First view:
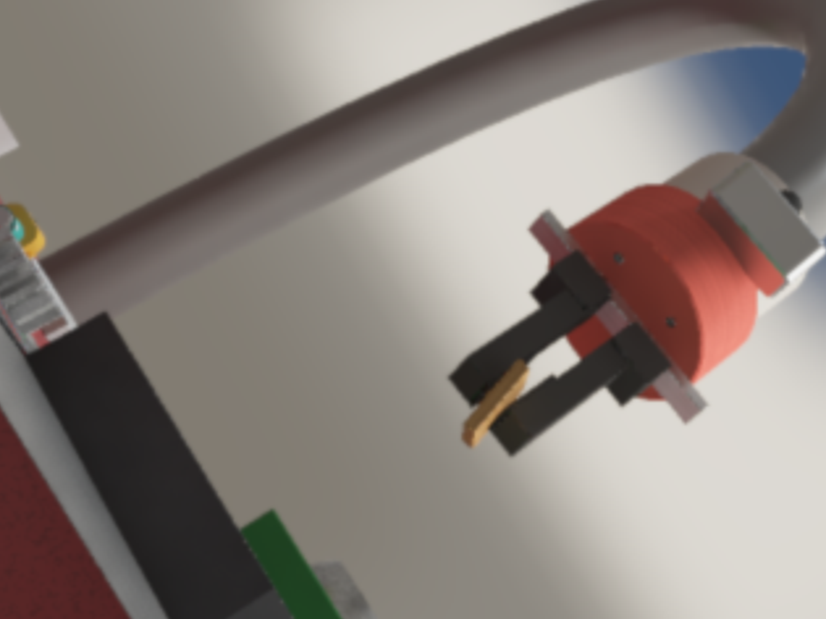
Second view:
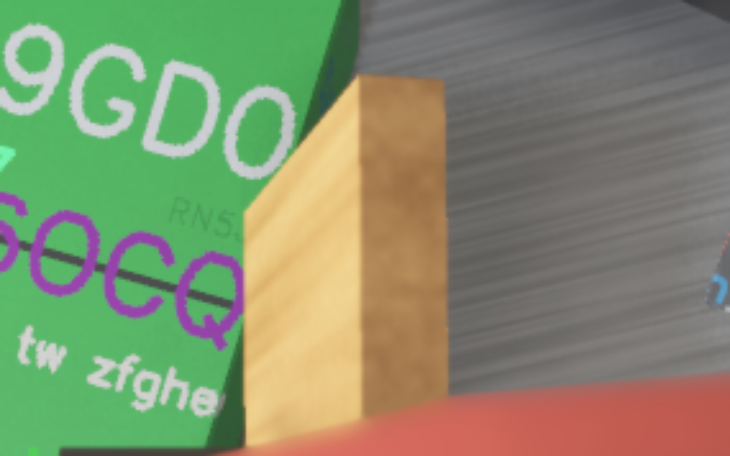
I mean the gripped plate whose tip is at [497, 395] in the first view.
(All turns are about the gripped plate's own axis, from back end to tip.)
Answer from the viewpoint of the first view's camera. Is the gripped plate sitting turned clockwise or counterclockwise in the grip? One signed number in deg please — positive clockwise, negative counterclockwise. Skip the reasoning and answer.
-11.1
